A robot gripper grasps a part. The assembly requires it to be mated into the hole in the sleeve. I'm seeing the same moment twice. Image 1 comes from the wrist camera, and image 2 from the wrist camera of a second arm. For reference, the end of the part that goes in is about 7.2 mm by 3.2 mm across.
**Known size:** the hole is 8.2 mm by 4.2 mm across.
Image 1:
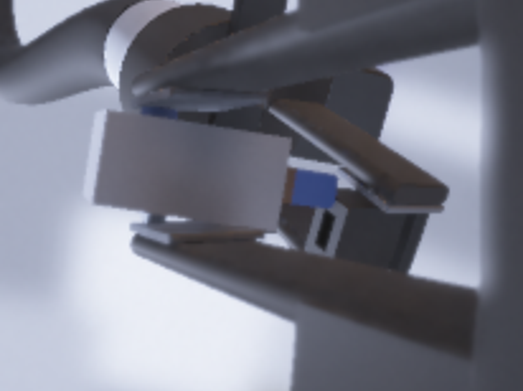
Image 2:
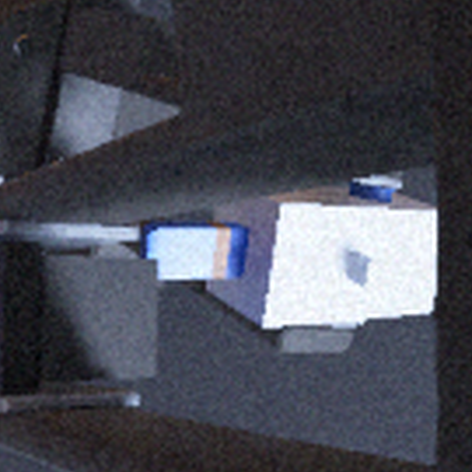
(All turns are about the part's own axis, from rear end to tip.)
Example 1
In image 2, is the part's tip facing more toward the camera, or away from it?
Toward
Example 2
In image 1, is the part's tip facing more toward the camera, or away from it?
Away
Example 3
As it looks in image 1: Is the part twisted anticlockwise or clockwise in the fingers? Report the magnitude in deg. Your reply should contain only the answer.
Clockwise, 3°
